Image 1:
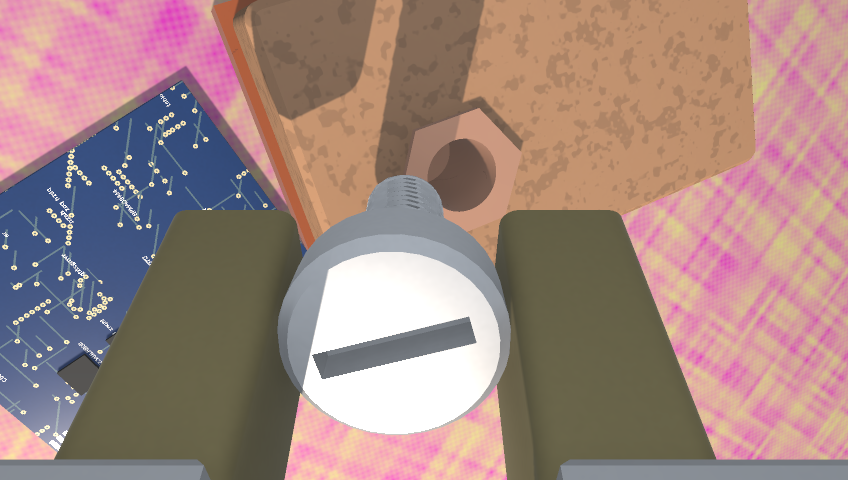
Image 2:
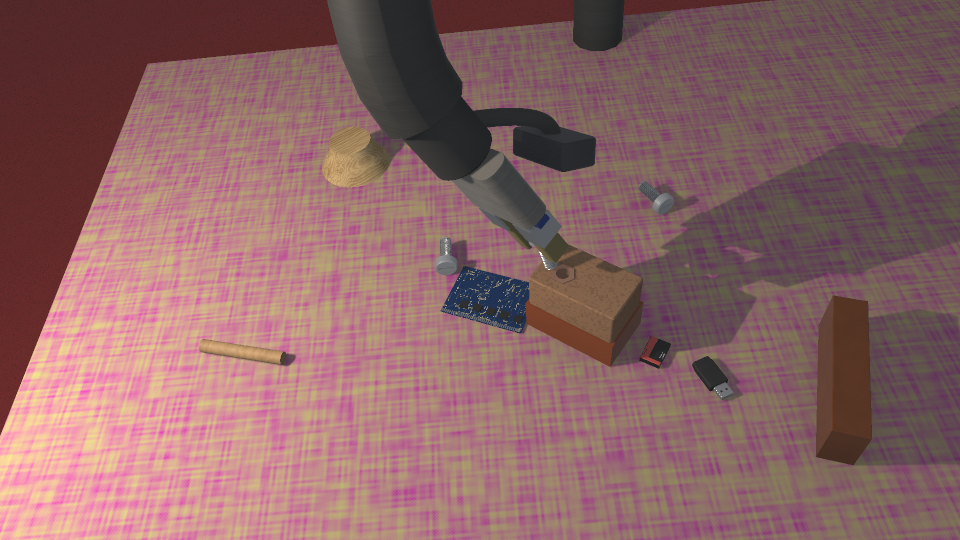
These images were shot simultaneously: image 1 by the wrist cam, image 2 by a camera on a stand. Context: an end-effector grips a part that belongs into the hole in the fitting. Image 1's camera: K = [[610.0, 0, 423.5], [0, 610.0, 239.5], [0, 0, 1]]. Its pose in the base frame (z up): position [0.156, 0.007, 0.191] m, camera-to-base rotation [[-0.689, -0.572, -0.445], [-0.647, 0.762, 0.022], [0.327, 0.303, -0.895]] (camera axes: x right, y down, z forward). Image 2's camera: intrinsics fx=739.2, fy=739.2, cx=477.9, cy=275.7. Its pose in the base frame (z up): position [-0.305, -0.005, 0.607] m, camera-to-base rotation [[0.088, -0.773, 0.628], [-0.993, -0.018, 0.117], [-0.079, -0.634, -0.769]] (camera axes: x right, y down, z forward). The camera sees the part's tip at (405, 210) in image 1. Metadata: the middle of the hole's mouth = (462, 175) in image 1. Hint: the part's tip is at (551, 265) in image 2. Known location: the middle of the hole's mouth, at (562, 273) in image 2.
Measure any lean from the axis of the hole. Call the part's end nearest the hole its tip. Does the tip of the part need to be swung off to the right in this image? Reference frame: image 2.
No.
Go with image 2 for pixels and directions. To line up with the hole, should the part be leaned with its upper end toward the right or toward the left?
Its upper end should be leaned toward the right.
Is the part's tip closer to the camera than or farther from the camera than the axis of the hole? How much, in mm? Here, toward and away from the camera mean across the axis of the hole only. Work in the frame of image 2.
Farther, 5.7 mm
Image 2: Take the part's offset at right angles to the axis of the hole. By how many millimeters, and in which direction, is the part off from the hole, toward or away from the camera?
5.7 mm away from the camera
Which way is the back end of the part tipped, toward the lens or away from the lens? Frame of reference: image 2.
Away from the lens
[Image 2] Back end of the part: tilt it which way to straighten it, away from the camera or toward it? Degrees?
Toward the camera, 12°
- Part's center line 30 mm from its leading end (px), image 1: (397, 304)
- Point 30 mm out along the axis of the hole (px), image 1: (558, 228)
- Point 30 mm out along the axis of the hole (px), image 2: (563, 251)
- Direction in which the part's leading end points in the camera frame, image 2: [0.33, 0.75, 0.58]
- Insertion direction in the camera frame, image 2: [0.08, 0.63, 0.77]
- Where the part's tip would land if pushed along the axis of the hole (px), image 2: (551, 268)
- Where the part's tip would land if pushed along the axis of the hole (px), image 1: (397, 203)
